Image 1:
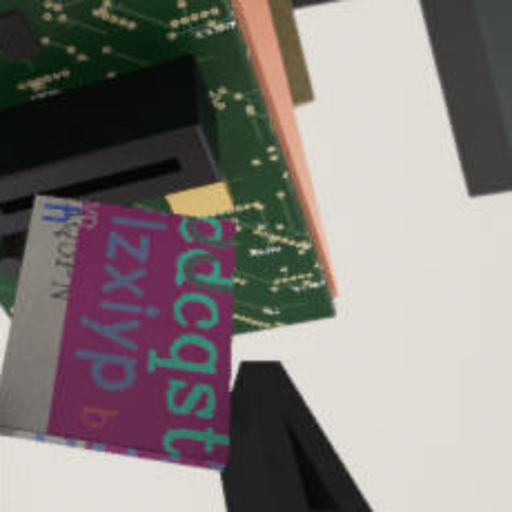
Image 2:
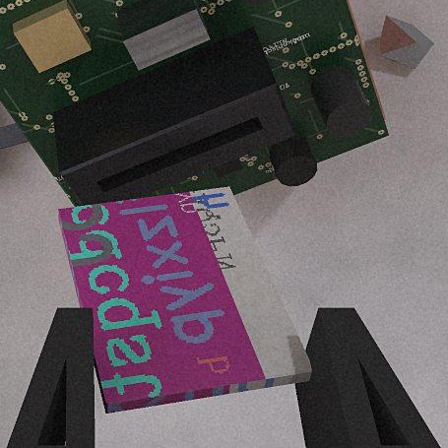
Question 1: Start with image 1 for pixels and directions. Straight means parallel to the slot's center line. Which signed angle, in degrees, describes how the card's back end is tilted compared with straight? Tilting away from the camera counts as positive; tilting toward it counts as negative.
+2°
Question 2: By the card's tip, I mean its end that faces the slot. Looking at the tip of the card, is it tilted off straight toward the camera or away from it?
Toward
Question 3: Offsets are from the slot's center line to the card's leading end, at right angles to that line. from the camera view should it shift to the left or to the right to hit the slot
to the left
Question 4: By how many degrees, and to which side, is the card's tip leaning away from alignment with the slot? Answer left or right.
5 degrees, right
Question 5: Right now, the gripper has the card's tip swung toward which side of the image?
Right
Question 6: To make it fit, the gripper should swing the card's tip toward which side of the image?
Left
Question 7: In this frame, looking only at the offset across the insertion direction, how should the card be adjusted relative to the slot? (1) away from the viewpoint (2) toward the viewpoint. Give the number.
1
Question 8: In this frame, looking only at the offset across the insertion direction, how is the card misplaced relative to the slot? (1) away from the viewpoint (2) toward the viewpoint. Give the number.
2
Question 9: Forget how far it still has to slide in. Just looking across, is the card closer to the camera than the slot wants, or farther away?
closer
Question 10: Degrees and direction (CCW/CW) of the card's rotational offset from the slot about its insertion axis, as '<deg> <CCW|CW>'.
25 CW
